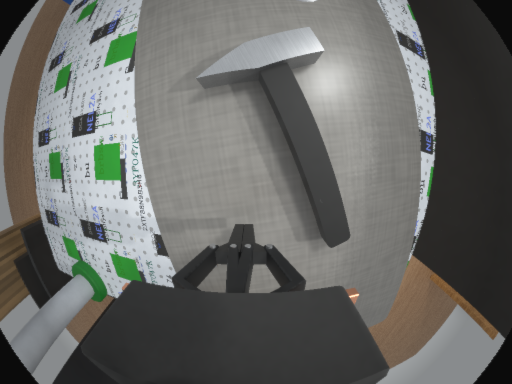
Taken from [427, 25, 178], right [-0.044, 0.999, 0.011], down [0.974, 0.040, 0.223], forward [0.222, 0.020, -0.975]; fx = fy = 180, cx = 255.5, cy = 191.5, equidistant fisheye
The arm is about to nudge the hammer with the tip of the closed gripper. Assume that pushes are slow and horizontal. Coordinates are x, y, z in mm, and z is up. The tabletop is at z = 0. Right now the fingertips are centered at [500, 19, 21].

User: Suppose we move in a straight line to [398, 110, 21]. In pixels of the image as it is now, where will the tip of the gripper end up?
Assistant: [344, 128]

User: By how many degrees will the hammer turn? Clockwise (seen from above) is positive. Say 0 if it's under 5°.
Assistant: -35

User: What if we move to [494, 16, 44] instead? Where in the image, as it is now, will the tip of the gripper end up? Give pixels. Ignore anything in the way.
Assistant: [238, 233]

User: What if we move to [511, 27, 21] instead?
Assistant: [252, 239]
